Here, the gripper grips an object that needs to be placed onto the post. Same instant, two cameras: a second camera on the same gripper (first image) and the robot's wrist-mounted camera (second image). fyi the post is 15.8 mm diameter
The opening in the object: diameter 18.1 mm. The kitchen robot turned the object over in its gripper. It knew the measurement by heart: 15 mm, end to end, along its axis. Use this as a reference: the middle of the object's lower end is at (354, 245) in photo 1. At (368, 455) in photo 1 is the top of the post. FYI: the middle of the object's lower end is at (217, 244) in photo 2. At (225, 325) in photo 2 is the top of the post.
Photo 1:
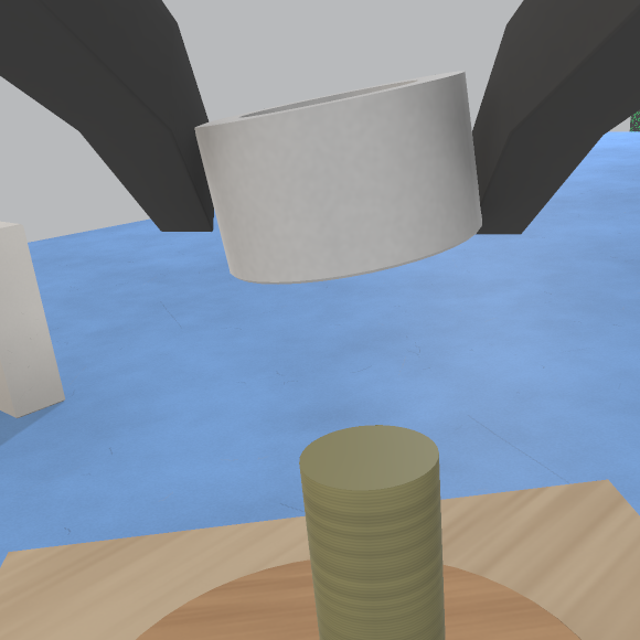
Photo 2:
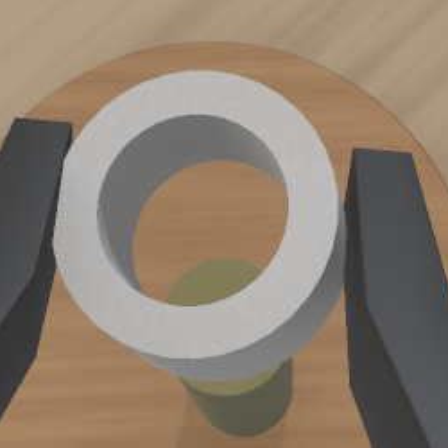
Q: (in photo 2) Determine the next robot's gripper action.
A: Tilt the object's top 6.0 degrees to the right, pivoting on its lower end. Shift the object 4.3 mm toward the bottom of the picture. Then push it straight on.
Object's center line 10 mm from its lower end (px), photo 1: (336, 148)
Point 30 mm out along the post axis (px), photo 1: (348, 182)
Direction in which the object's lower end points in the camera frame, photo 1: [0.19, 0.90, 0.39]
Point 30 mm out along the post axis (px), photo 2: (208, 272)
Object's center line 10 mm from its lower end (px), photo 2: (200, 220)
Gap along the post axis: 22.9 mm
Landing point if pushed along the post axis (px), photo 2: (228, 288)
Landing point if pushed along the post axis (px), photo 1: (368, 438)
